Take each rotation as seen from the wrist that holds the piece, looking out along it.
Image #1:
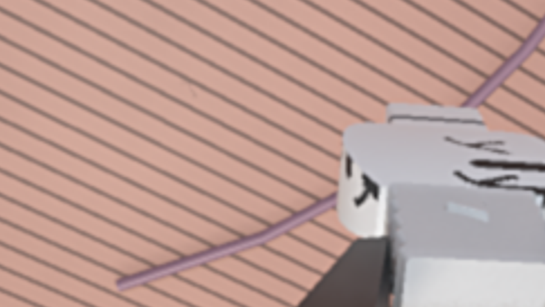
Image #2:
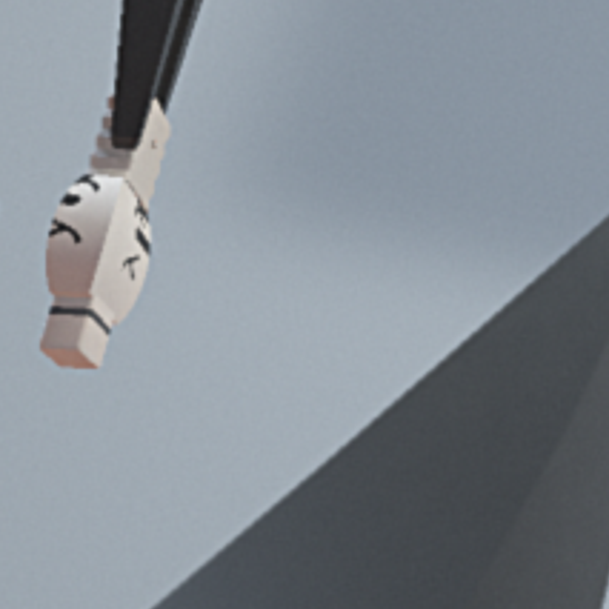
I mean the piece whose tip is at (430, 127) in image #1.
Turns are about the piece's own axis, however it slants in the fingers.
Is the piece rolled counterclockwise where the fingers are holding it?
No
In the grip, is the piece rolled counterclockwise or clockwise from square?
Clockwise
